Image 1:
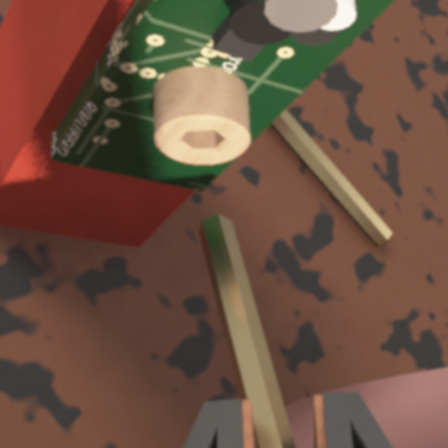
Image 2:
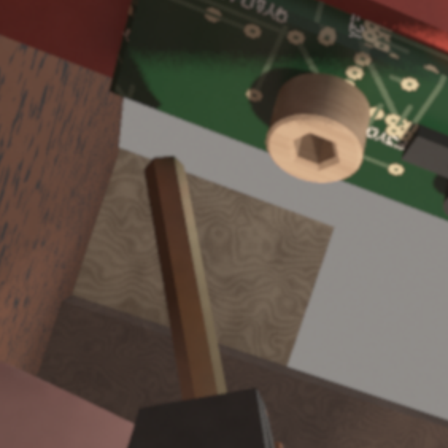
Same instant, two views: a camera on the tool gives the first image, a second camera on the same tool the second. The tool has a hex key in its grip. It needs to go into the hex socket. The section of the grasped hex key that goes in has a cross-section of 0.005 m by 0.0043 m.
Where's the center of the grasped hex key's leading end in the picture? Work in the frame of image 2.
(163, 165)

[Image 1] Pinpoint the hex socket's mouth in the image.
(203, 143)

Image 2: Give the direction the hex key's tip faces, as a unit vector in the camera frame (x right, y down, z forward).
[-0.20, -0.91, 0.37]

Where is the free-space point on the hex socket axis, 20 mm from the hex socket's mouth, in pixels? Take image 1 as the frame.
(209, 295)

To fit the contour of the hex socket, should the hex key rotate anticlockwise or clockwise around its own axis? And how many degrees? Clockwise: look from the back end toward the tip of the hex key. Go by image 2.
clockwise, 13°

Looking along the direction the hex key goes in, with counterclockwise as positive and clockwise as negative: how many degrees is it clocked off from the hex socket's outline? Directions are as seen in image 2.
13°

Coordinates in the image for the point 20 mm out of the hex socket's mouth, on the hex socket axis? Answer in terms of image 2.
(282, 290)

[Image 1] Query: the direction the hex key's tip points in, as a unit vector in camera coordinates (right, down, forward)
[-0.28, -0.78, 0.56]

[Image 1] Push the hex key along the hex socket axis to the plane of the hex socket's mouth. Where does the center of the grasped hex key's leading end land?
(214, 208)

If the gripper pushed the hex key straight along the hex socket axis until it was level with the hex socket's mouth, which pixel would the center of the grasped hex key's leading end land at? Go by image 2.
(168, 148)

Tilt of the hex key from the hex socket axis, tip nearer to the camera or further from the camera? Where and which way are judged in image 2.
nearer

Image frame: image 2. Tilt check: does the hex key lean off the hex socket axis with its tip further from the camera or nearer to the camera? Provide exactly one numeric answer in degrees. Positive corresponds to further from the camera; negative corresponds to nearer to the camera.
-2

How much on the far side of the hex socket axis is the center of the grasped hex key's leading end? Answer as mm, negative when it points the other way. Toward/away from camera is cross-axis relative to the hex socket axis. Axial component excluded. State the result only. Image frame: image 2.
+7.1

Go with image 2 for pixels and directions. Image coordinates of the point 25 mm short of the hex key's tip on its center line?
(196, 349)

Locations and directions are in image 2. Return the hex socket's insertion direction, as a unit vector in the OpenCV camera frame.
[0.18, -0.86, 0.48]

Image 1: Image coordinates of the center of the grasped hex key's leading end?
(214, 225)

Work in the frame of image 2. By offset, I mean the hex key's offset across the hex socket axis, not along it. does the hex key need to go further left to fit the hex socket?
no

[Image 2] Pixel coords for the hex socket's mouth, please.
(313, 152)

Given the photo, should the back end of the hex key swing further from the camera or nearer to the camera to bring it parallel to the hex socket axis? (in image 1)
further

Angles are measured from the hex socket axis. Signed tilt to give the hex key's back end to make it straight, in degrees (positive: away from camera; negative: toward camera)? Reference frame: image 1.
+21°
